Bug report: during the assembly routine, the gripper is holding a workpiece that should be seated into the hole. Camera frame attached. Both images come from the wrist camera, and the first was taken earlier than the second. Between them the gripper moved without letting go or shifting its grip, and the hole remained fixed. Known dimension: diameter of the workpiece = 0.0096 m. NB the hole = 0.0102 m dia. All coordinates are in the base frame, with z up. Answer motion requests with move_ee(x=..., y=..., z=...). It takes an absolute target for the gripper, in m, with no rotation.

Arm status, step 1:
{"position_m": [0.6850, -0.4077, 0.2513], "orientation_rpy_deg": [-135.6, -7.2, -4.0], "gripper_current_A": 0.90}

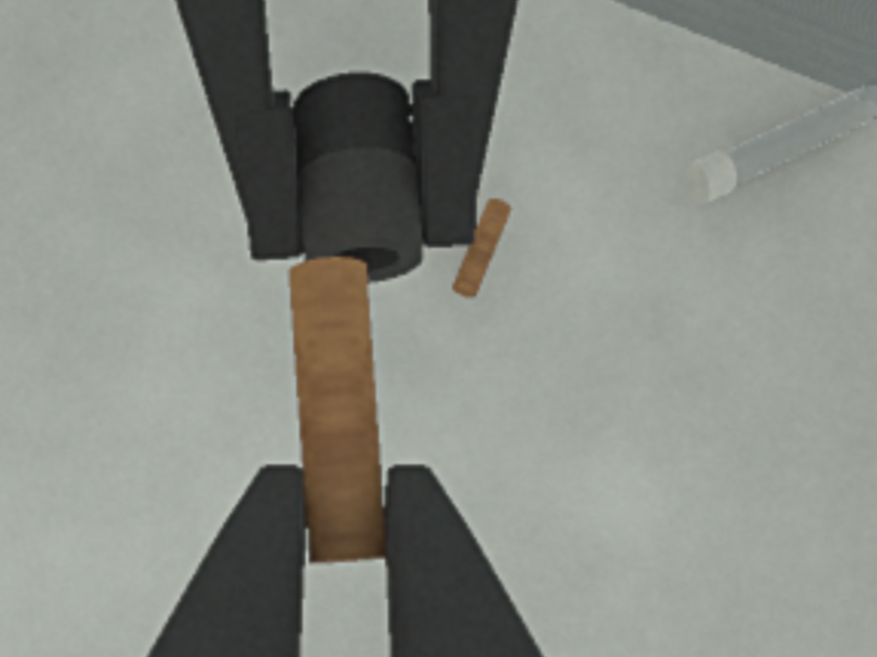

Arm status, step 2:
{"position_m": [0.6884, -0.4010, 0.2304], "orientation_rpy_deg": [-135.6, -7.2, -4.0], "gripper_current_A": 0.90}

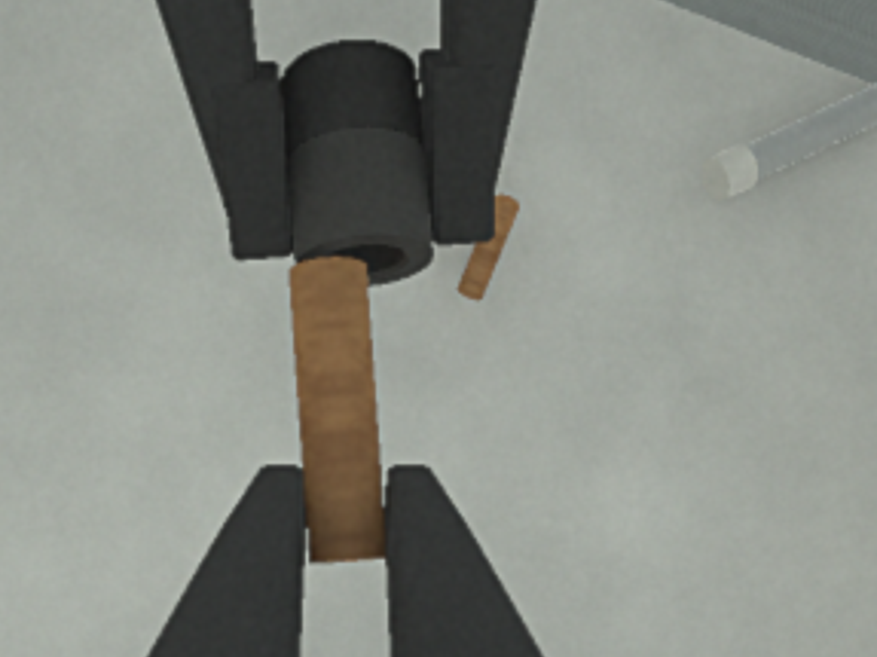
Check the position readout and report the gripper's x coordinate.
0.6884
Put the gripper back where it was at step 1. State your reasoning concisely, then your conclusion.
Now at [0.6884, -0.4010, 0.2304]
Move by [-0.0034, -0.0067, 0.0209]
x: 0.6884 - 0.0034 = 0.6850
y: -0.4010 - 0.0067 = -0.4077
z: 0.2304 + 0.0209 = 0.2513
Answer: move_ee(x=0.6850, y=-0.4077, z=0.2513)
